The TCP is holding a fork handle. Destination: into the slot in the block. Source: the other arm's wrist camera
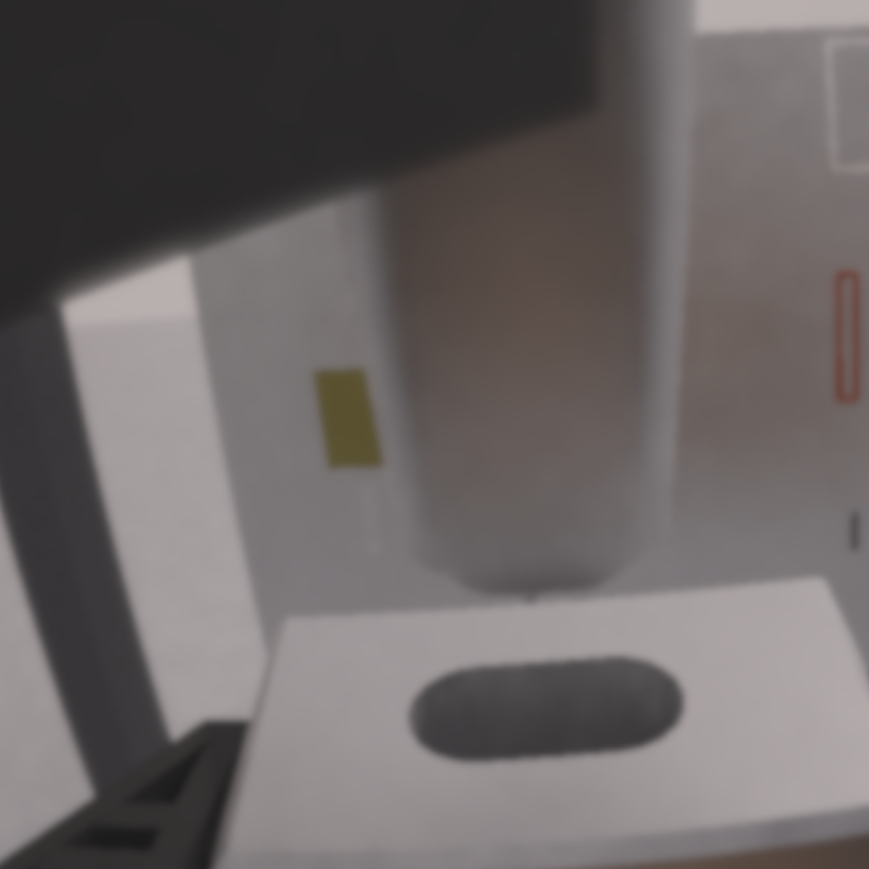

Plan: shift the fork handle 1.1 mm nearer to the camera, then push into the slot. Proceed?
Not yet. That move goes the wrong way. Swing the fork handle's tail end 18 degrees further from the camera, pivoting on its leading end. Shift the fork handle 1.1 mm further from the camera. Then push it straight in.

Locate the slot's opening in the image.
[546, 707]

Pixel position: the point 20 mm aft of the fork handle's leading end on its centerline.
[518, 289]

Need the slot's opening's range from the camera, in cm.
7.0 cm

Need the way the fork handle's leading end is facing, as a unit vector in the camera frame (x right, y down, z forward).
[0.04, 0.76, 0.65]

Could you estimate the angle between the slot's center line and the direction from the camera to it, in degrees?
49 degrees

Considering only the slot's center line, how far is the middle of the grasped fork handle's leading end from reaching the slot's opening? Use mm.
11.9 mm

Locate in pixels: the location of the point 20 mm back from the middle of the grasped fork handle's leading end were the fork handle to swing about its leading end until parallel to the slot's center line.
[511, 231]

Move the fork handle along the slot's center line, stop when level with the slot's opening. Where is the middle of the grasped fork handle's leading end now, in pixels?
[550, 718]

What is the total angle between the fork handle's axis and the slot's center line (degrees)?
18 degrees
